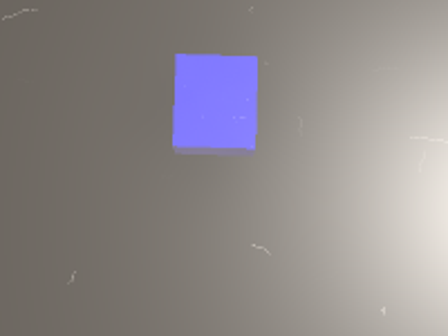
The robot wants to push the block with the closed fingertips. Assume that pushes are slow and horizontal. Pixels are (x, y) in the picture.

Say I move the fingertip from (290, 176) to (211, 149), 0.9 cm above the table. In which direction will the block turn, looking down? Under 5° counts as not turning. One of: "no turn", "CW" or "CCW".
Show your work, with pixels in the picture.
In the picture, it goes mostly left.
The center of mass is at (215, 106).
The push's line passes below the center of mass.
Pushing left, below the center of mass, turns it clockwise.
Answer: CW
